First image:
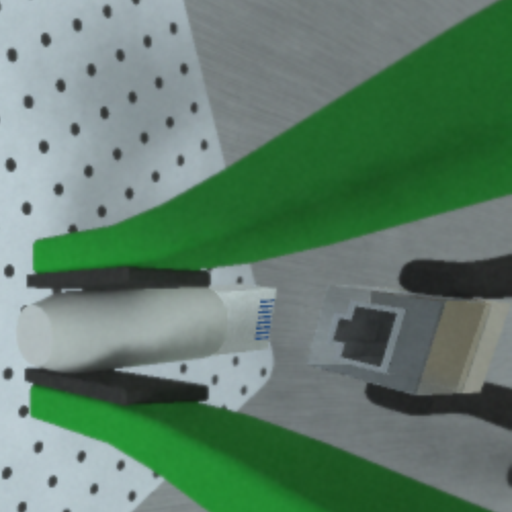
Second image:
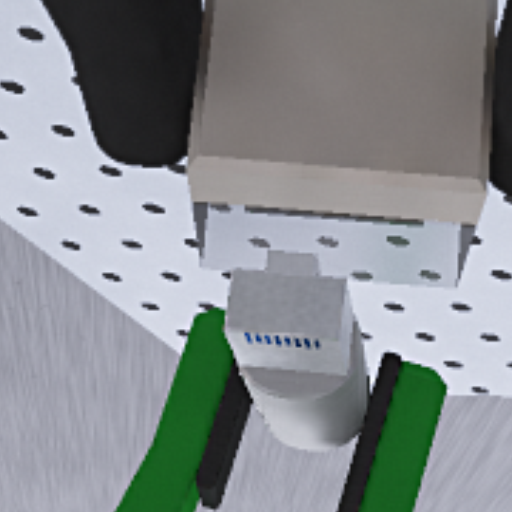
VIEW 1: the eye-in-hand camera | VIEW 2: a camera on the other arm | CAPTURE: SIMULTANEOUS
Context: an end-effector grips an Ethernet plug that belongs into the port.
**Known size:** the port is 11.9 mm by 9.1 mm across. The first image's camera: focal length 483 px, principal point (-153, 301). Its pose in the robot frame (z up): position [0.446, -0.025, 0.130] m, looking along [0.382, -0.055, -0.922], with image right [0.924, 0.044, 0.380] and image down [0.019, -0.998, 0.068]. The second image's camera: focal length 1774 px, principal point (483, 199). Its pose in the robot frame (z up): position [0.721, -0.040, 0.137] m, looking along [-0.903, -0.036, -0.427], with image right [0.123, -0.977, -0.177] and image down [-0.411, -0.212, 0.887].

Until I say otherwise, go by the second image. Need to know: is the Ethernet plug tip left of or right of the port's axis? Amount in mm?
4 mm left

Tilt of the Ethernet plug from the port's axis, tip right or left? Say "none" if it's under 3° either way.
left

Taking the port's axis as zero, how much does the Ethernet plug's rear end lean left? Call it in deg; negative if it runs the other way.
-4.9

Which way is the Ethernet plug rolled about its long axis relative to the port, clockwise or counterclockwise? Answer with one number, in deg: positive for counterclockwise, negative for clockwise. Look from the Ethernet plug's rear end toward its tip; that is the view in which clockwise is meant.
2.4

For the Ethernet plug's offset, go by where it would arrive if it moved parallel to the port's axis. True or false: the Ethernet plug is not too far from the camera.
True

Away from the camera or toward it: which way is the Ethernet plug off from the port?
toward

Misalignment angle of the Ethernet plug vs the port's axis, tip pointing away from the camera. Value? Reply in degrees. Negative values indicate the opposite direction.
0.1
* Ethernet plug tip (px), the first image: (253, 315)
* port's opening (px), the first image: (367, 336)
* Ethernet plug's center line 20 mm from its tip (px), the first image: (173, 322)
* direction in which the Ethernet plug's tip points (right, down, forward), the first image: [0.96, -0.06, 0.27]
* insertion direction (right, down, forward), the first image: [0.96, 0.03, 0.29]
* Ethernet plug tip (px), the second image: (285, 303)
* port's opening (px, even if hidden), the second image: (339, 164)
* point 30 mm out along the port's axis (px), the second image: (330, 271)
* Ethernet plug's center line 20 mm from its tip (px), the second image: (300, 352)
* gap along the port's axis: 38 mm
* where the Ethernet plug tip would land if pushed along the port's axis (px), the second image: (285, 174)
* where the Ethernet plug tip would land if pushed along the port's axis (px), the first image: (380, 318)

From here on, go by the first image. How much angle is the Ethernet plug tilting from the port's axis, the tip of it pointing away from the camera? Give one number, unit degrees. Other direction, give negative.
-1.2

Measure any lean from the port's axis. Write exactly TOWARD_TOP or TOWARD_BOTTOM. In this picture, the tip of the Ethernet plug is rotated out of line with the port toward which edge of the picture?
TOWARD_TOP
